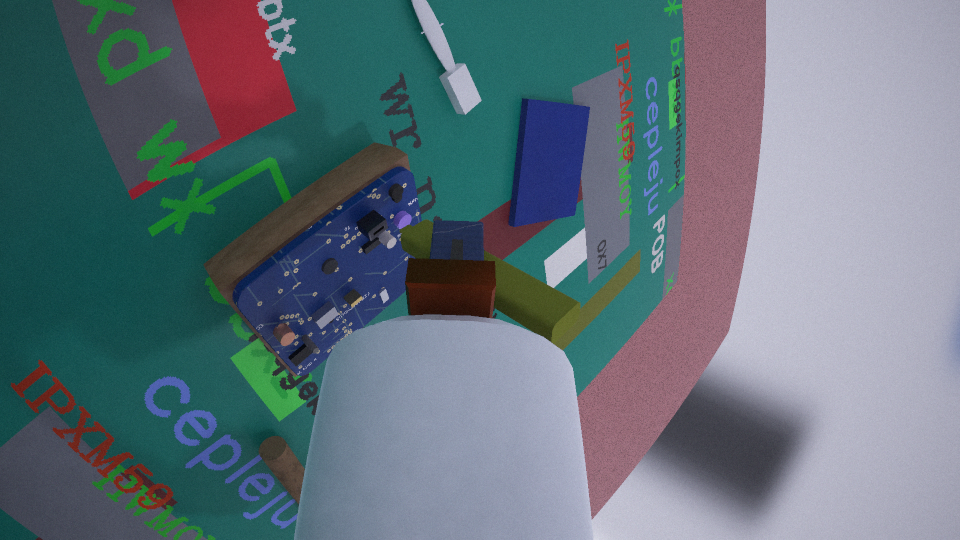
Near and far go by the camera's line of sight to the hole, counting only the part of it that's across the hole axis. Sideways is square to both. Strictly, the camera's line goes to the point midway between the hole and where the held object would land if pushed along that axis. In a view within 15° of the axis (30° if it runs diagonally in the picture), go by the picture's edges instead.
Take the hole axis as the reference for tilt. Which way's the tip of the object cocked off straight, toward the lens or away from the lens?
Away
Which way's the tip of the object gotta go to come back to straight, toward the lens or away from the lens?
Toward
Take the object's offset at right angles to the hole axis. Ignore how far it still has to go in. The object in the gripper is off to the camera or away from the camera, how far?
Away from the camera, 2.6 mm.
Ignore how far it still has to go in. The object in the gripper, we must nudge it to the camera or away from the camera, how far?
To the camera, 2.6 mm.
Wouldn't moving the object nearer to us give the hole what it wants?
Yes
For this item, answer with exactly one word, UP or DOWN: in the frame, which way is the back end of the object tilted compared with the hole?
UP
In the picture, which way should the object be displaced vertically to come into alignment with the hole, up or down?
Down
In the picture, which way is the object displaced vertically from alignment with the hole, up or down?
Up
